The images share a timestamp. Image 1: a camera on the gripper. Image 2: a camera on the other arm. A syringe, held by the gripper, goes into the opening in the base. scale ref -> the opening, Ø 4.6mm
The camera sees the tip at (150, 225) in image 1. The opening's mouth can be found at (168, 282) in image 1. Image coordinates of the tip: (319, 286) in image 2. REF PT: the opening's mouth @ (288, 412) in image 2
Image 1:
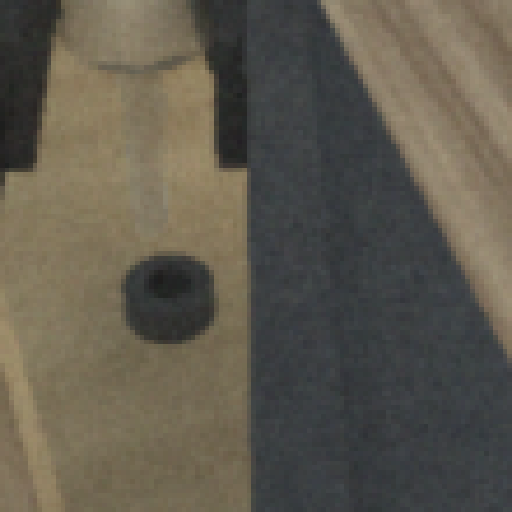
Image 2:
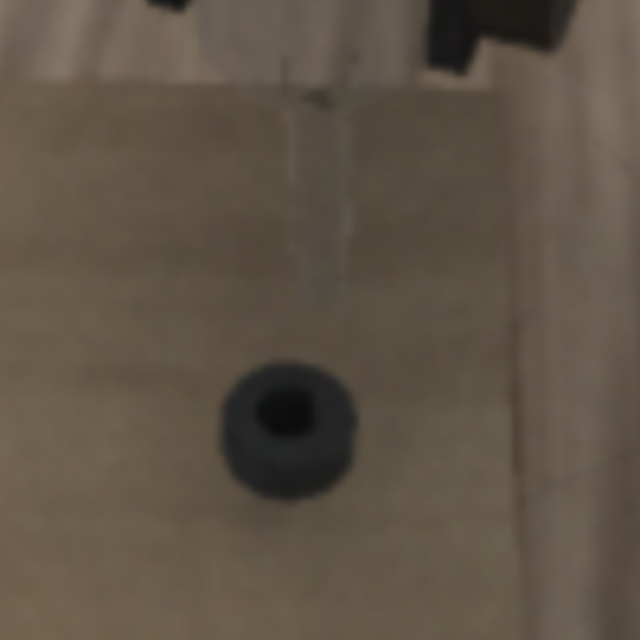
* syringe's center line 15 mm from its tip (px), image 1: (142, 102)
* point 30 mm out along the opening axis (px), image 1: (152, 44)
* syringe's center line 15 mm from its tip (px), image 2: (319, 128)
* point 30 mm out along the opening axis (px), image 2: (287, 104)
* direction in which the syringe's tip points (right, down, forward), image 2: [-0.01, 0.68, 0.73]
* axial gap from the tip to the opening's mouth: 10.6 mm
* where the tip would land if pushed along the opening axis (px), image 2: (318, 383)
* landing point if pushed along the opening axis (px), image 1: (155, 304)
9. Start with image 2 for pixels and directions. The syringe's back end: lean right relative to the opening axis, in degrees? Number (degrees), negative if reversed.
-1
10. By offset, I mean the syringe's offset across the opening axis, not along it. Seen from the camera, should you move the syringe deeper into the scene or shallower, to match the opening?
Shallower
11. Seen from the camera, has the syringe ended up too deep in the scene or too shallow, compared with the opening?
Too deep
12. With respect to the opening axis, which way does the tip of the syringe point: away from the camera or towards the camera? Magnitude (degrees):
0°
